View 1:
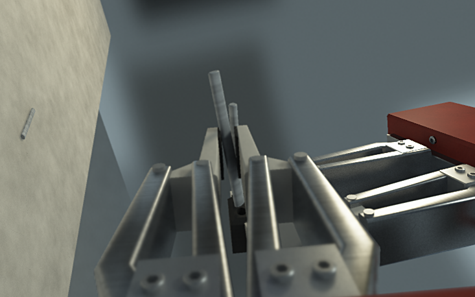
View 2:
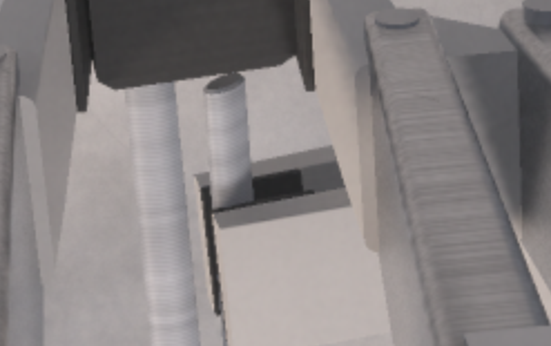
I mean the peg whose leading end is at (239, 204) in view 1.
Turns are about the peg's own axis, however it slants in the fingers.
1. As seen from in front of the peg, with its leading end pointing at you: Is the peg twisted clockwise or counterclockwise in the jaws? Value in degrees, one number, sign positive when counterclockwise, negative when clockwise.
30
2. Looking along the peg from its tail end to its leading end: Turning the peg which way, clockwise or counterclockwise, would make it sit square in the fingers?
counterclockwise
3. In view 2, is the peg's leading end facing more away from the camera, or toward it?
toward
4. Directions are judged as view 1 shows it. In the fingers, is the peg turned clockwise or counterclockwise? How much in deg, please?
clockwise, 30°
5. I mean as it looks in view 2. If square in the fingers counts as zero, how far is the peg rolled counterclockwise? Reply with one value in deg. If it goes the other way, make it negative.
30
